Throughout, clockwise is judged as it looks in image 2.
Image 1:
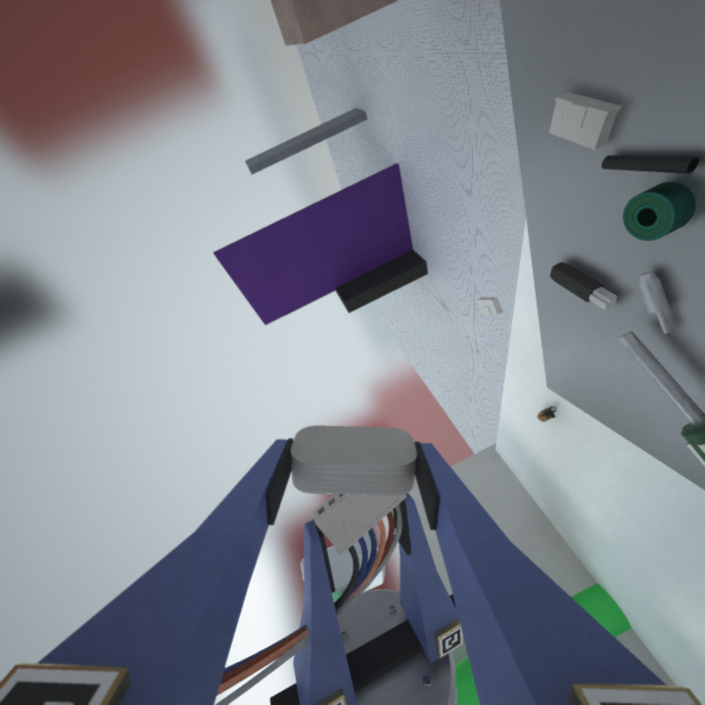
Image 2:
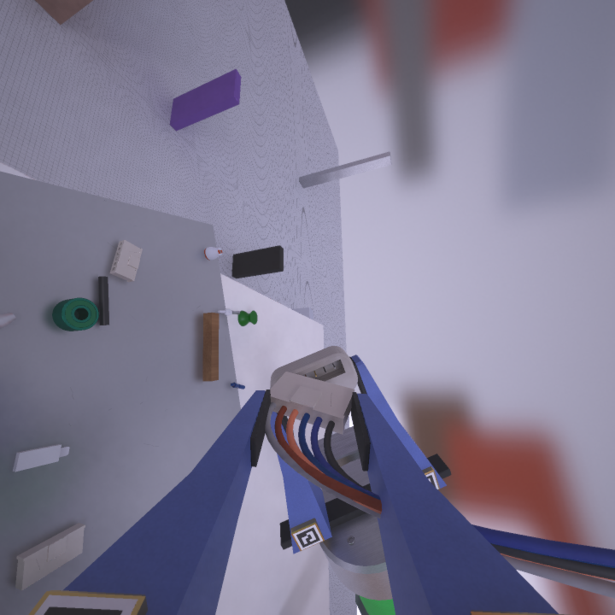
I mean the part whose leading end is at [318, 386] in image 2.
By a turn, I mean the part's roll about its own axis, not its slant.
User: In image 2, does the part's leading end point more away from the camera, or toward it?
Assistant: away
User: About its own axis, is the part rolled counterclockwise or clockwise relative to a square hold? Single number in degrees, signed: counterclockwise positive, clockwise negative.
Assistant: 2
